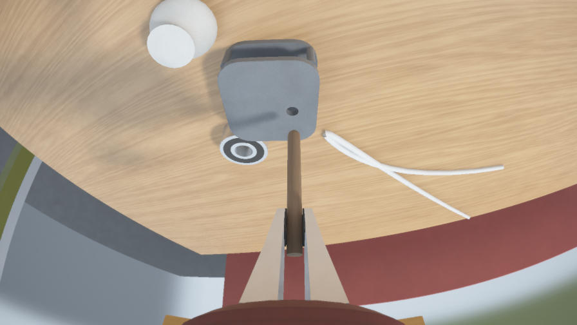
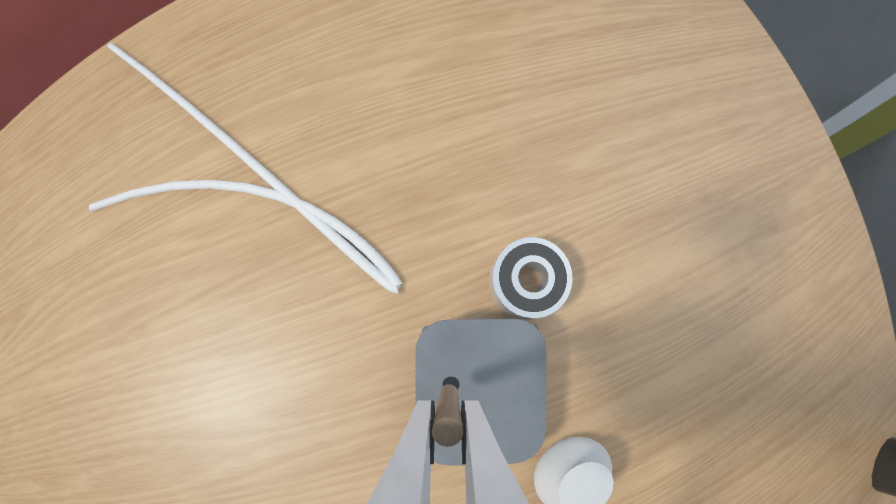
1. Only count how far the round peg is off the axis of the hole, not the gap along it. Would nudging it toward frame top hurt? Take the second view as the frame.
No

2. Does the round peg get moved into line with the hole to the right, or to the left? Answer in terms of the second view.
right

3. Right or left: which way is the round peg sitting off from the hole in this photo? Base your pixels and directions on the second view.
left

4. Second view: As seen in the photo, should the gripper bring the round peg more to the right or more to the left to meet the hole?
It should bring it more to the right.
